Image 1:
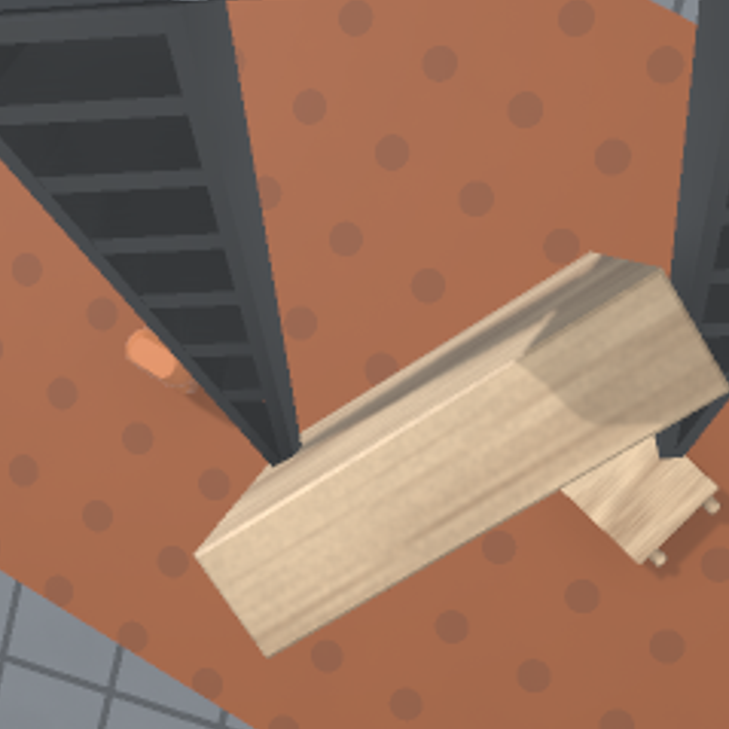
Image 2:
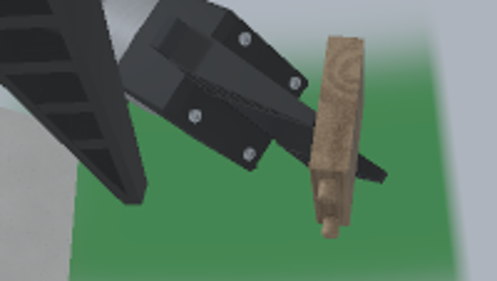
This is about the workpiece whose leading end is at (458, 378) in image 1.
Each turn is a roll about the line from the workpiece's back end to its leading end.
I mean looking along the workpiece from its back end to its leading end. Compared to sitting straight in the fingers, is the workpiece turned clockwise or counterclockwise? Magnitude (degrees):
counterclockwise, 30°
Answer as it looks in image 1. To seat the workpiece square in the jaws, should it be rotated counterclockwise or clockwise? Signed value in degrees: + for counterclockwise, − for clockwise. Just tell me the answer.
-30
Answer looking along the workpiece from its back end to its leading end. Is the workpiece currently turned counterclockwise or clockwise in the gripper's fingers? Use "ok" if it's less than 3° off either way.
counterclockwise
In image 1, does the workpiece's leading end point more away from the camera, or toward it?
away
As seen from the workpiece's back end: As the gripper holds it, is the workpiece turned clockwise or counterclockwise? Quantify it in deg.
counterclockwise, 30°
